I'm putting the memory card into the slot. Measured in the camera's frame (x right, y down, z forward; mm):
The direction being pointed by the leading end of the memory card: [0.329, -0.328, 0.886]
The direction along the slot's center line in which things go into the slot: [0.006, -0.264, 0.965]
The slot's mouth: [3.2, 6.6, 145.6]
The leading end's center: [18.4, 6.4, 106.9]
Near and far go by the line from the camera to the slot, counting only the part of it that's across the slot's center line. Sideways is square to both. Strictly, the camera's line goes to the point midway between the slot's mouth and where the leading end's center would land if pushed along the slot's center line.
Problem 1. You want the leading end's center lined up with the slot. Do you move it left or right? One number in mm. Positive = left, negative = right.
+17.5

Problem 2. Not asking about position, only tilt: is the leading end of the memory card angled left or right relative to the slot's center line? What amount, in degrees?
19° right

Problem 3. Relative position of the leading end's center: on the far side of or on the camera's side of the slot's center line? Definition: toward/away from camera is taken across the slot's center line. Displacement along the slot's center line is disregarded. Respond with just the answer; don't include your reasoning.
Camera's side
